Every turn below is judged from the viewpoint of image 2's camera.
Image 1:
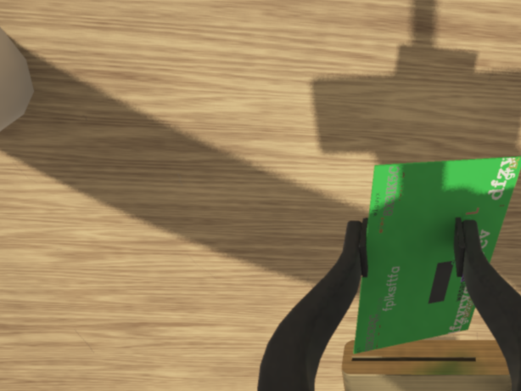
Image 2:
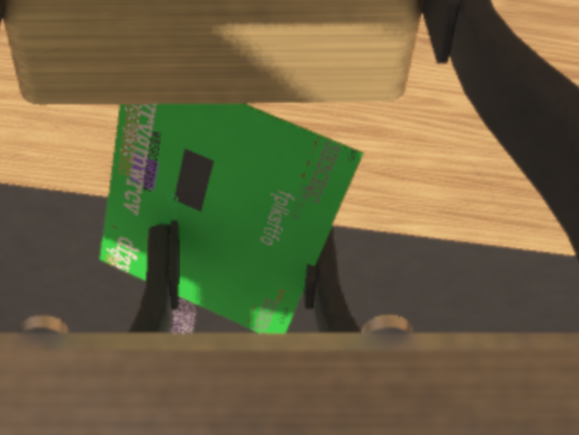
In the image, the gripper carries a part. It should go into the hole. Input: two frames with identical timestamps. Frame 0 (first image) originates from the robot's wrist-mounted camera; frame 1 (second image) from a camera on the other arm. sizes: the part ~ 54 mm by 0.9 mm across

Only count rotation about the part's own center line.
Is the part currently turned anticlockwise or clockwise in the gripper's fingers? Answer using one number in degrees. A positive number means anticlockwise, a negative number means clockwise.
-23

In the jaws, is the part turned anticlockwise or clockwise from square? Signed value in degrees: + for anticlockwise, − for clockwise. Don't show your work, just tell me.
-23
